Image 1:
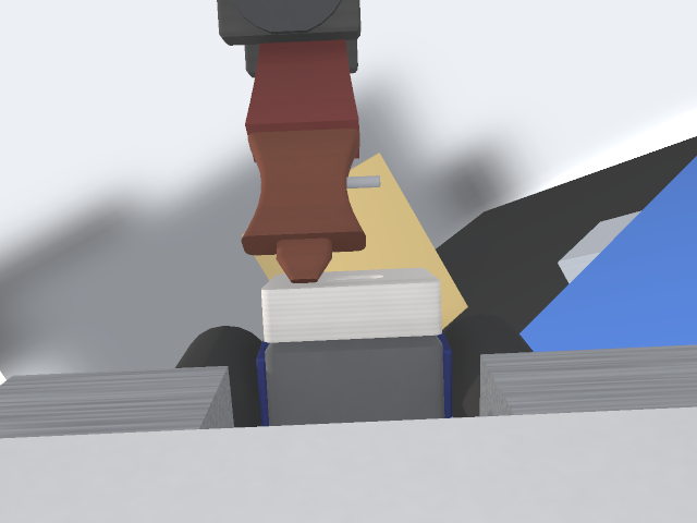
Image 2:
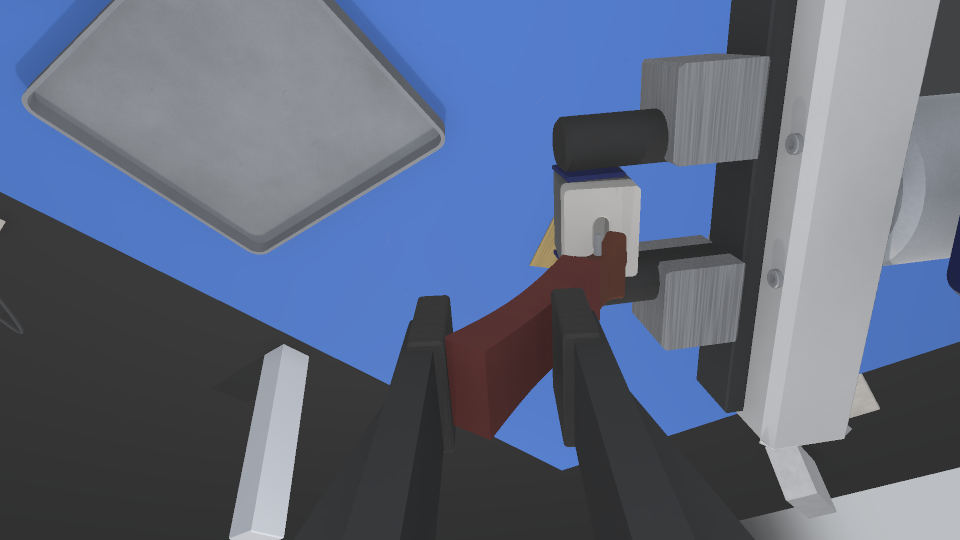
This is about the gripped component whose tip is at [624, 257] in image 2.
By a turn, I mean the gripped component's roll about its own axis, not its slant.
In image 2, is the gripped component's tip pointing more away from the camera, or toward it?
away

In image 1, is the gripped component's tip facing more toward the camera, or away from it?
toward
